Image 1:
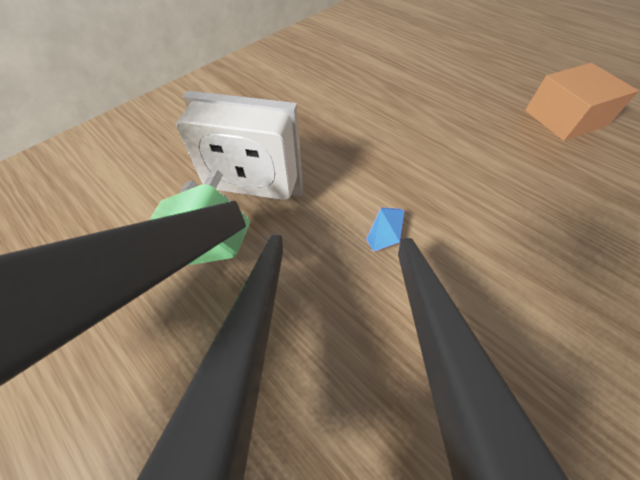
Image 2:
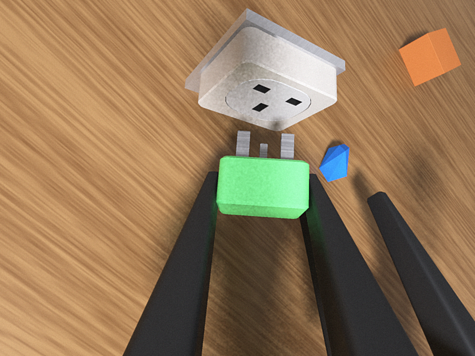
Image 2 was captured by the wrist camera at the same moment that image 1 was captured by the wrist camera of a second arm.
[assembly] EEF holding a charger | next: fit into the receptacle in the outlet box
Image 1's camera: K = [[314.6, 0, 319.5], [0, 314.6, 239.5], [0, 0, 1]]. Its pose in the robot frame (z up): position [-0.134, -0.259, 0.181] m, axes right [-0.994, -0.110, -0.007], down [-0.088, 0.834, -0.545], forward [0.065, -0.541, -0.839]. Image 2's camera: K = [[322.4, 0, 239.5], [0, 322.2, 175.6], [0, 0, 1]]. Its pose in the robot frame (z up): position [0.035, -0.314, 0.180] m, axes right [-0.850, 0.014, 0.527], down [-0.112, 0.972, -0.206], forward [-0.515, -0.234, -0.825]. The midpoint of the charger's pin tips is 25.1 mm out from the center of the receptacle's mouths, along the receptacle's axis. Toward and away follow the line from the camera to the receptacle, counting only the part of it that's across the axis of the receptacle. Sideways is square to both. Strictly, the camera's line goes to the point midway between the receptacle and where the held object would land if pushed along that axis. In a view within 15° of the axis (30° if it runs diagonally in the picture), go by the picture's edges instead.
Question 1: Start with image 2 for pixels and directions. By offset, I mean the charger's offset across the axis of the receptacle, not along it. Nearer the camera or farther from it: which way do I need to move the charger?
Farther from it.

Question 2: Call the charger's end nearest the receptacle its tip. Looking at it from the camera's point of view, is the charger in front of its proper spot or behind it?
front

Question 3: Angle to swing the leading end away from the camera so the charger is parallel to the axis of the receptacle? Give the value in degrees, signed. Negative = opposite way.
0

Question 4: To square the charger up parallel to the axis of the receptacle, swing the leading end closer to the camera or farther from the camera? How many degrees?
0°

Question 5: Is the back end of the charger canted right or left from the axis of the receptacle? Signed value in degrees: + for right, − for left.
-1

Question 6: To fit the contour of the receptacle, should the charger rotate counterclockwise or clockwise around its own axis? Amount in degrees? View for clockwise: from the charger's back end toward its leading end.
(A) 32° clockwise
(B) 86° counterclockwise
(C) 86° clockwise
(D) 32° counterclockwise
A

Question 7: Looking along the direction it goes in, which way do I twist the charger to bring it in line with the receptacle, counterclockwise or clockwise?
Twist it 32° clockwise.

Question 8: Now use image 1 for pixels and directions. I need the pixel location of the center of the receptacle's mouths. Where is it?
x=237, y=163

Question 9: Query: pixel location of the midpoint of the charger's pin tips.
x=216, y=189

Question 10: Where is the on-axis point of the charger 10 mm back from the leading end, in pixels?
x=209, y=203

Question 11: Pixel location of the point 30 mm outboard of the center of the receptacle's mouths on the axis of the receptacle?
x=220, y=200

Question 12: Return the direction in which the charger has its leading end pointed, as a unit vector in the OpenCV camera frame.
[0.21, -0.82, 0.53]

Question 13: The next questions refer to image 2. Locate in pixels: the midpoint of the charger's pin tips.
x=264, y=140

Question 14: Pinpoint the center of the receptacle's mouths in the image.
x=267, y=102

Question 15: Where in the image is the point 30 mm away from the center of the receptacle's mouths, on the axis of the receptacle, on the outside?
x=265, y=152

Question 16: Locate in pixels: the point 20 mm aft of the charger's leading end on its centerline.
x=262, y=176

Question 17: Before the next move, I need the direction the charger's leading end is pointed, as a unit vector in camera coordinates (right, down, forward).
[0.07, -0.96, 0.28]

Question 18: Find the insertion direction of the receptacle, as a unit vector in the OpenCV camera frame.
[0.06, -0.96, 0.28]

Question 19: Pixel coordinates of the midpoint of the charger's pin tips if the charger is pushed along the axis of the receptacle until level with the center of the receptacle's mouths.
x=266, y=98

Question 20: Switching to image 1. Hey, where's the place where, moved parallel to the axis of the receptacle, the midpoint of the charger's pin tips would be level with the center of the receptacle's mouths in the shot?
x=232, y=159

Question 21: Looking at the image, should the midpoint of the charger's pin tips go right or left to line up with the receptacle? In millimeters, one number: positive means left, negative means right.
-4.0

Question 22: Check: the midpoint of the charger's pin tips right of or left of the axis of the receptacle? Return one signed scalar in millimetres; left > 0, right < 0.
4.0
